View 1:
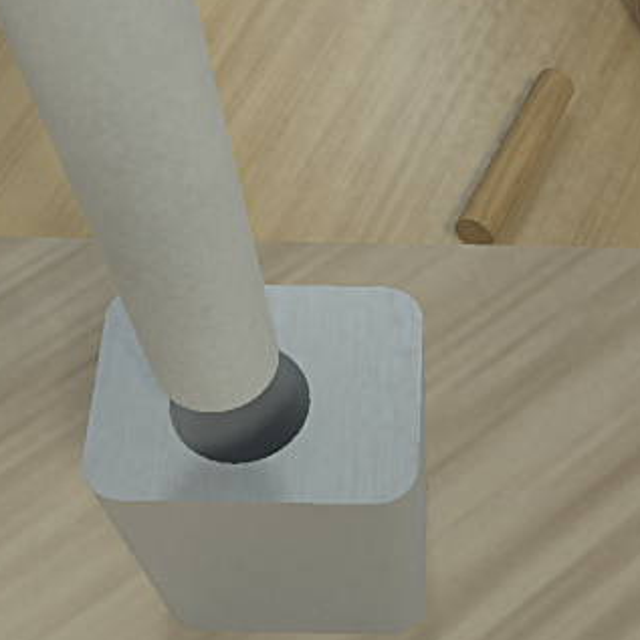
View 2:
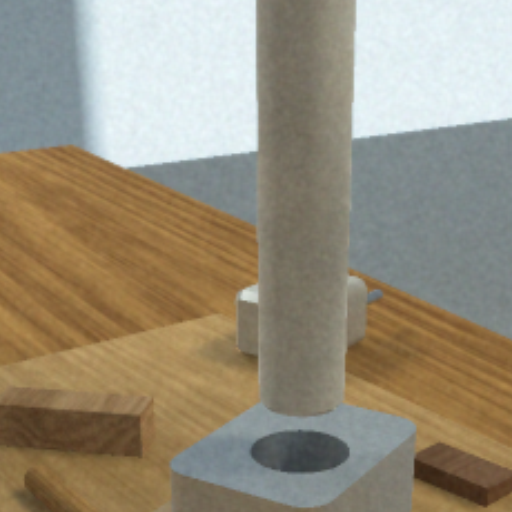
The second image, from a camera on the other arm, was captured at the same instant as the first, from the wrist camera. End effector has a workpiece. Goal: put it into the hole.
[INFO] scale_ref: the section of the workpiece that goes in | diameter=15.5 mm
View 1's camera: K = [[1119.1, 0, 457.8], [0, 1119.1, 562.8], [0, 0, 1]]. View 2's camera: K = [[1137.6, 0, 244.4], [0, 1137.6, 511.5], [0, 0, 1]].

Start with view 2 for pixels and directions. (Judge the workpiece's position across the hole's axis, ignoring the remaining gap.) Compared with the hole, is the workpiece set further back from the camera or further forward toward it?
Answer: Further forward

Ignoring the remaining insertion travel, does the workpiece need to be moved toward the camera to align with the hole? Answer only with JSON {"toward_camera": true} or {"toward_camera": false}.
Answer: {"toward_camera": false}
